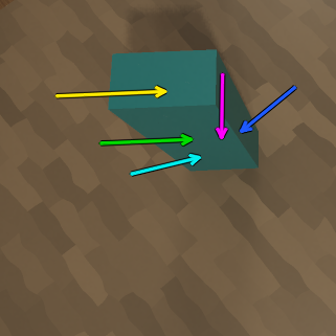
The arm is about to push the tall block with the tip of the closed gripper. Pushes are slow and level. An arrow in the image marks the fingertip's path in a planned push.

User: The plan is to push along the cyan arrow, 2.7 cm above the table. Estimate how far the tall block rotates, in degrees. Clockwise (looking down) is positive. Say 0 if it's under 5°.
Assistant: -20
